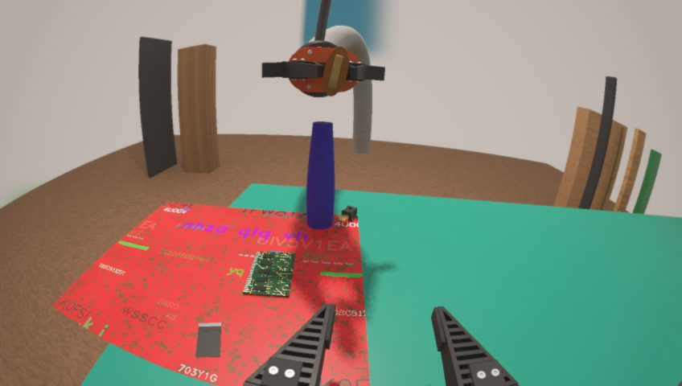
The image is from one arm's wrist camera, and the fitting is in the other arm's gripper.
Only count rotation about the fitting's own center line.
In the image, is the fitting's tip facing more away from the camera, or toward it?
Toward
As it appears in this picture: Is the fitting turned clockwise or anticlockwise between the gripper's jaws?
Clockwise
